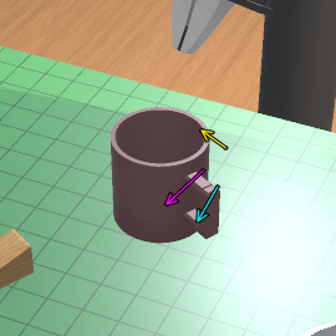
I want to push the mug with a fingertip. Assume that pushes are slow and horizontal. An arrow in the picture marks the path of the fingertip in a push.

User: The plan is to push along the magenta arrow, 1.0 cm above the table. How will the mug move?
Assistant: It slides along with almost no turn.
